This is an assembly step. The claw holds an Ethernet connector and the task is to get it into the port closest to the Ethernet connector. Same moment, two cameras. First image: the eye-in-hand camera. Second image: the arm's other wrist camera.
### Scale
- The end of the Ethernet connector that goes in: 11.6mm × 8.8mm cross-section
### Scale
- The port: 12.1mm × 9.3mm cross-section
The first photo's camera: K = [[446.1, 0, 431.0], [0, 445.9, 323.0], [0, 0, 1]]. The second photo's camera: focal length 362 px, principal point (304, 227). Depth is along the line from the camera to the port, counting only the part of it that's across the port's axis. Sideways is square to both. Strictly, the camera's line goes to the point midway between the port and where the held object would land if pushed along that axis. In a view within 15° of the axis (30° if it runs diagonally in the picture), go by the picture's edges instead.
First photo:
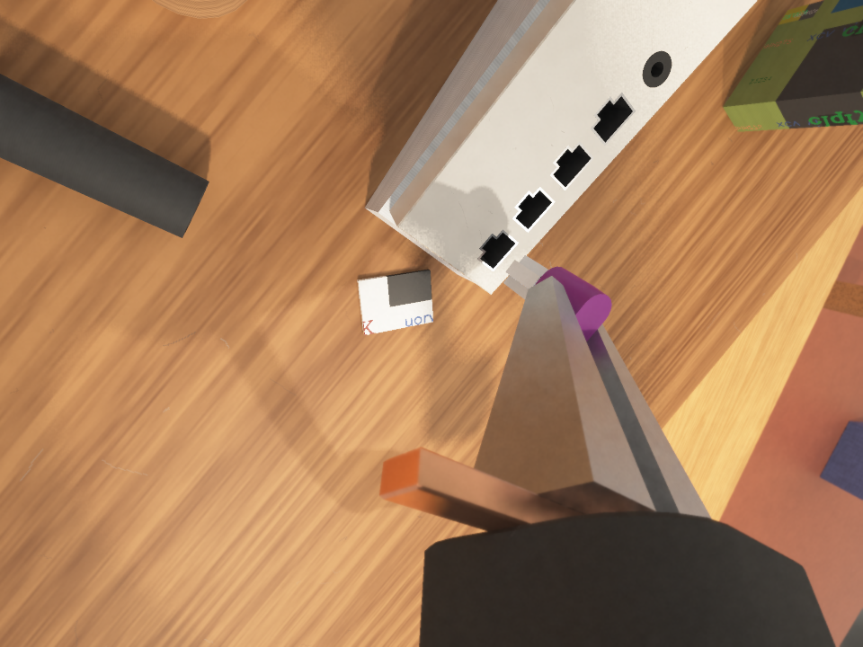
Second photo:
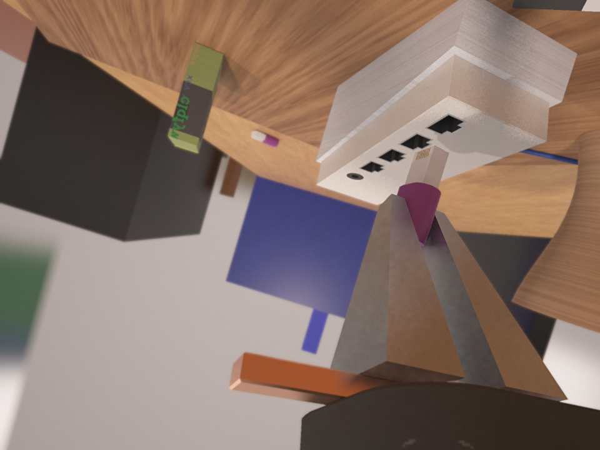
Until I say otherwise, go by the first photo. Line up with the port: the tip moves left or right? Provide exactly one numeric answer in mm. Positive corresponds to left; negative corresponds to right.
0.3
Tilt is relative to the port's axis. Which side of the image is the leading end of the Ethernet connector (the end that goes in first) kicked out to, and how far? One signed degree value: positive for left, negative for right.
7.8°
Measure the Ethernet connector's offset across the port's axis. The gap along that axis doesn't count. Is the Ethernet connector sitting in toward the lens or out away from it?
out
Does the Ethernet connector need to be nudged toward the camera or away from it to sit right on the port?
Toward it
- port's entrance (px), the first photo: (497, 251)
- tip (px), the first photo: (519, 273)
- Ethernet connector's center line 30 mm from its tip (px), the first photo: (576, 313)
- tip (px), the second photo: (431, 152)
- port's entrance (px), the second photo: (444, 124)
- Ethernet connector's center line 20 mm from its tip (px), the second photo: (415, 202)
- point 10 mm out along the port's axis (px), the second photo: (441, 148)
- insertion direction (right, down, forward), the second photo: [0.21, -0.95, 0.22]
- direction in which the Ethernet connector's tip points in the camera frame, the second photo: [0.34, -0.93, 0.12]
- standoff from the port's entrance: 13.2 mm
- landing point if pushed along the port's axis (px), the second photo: (436, 120)
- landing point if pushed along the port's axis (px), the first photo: (505, 257)
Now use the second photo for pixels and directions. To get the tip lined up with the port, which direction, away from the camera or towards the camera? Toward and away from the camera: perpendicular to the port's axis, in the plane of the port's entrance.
away
